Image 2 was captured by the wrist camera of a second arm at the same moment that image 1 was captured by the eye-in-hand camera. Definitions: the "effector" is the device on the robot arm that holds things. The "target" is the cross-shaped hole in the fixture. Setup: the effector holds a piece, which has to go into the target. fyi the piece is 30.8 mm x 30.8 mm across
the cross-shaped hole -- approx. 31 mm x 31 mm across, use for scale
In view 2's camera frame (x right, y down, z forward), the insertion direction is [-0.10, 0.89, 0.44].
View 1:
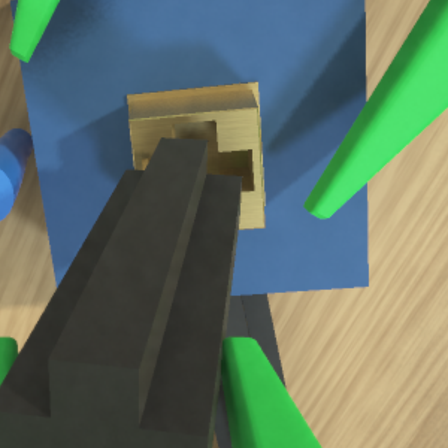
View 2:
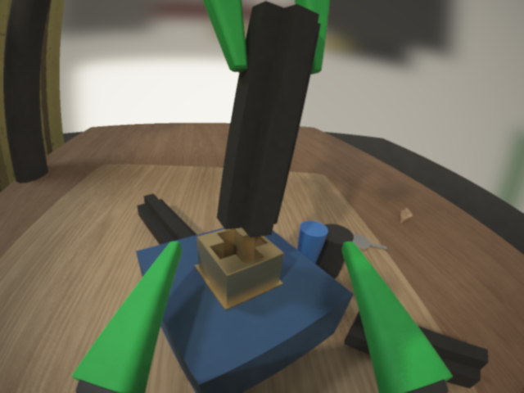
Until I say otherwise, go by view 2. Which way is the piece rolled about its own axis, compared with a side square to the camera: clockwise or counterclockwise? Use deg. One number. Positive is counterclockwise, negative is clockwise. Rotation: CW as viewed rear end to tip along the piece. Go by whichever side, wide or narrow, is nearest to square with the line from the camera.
31
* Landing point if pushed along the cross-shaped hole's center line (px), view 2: (245, 242)
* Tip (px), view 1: (182, 194)
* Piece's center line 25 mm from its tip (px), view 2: (255, 177)
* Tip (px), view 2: (247, 221)
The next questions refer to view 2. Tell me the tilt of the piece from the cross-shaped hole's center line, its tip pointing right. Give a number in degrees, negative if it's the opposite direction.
-5
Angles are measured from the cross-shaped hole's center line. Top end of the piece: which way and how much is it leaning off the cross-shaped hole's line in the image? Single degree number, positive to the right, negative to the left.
5°
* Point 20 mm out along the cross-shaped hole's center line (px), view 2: (241, 214)
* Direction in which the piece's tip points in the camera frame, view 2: [-0.18, 0.91, 0.38]
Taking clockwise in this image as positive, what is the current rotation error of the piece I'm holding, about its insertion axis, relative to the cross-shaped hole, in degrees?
+7°
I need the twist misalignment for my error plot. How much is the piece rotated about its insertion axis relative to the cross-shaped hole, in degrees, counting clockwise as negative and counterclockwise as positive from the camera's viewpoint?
-7°
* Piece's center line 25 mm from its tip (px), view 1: (170, 230)
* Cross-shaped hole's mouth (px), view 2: (239, 244)
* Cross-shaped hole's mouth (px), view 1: (198, 175)
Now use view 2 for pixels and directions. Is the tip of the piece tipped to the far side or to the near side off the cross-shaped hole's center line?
Near side
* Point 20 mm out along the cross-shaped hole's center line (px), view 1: (198, 199)
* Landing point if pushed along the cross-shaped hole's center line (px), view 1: (183, 176)
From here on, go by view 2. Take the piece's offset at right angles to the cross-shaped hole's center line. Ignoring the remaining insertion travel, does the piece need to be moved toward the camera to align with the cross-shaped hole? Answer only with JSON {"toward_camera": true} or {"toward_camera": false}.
{"toward_camera": true}
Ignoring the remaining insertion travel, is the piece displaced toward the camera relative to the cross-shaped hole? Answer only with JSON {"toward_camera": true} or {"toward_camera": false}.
{"toward_camera": false}
